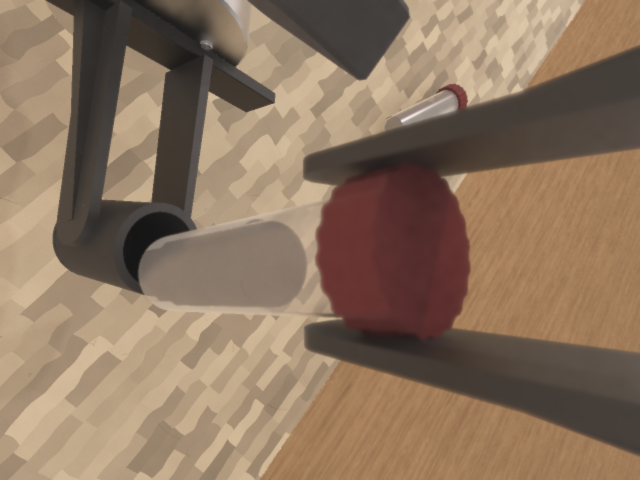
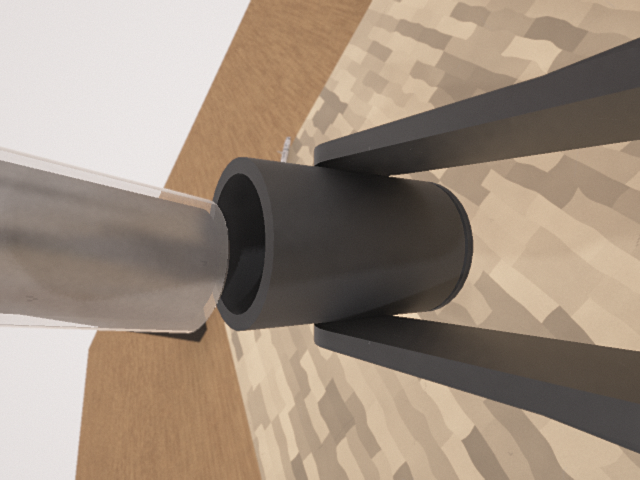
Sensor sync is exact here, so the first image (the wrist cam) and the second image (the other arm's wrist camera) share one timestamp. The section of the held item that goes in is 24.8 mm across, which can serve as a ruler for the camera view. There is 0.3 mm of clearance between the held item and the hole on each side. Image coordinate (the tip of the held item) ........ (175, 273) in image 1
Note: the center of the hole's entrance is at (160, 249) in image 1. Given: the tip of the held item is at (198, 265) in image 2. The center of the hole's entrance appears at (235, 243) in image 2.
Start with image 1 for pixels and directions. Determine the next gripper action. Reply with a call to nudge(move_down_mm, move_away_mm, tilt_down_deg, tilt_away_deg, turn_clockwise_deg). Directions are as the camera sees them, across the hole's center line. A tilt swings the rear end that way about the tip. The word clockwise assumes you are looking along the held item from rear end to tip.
nudge(-6.6, -4.4, 9, 9, 0)
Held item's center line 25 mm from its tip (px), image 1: (214, 269)
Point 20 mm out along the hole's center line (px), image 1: (197, 256)
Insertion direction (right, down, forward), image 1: [-0.79, -0.09, 0.61]
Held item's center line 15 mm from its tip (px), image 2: (112, 253)
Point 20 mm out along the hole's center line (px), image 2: (111, 242)
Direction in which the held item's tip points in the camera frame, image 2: [0.72, 0.16, 0.67]
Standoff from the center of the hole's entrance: 5 mm
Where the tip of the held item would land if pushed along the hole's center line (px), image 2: (221, 265)
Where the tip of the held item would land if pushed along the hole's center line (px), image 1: (167, 271)

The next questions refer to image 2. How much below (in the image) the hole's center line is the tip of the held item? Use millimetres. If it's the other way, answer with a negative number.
4
